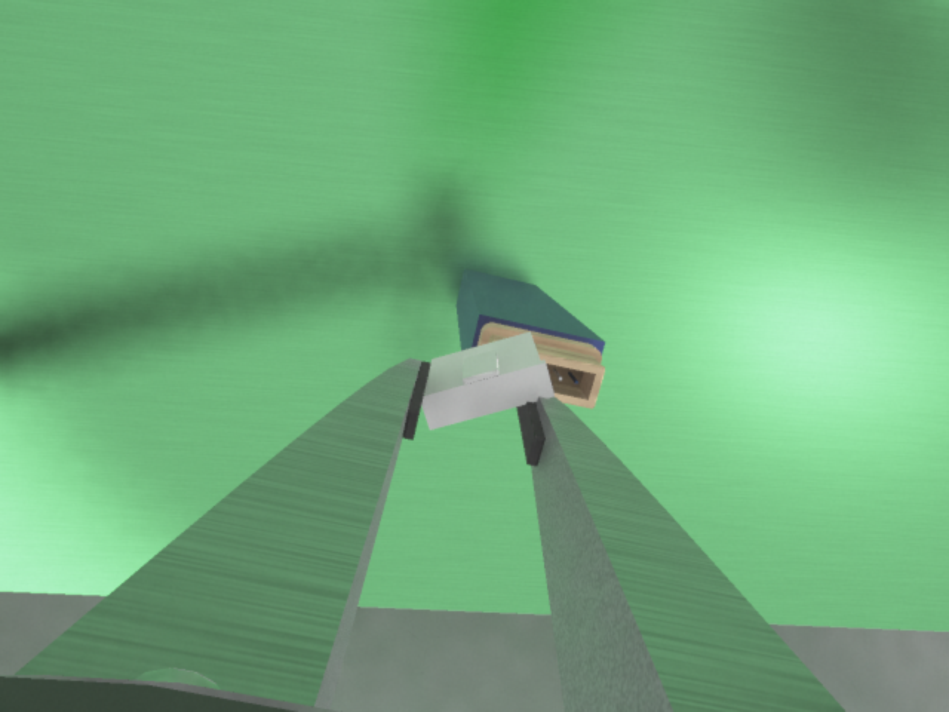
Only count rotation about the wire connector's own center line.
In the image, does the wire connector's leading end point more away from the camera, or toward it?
away

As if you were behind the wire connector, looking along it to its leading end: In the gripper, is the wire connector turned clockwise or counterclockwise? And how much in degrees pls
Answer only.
counterclockwise, 29 deg

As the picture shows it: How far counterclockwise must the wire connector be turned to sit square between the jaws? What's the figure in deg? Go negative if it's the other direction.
-29
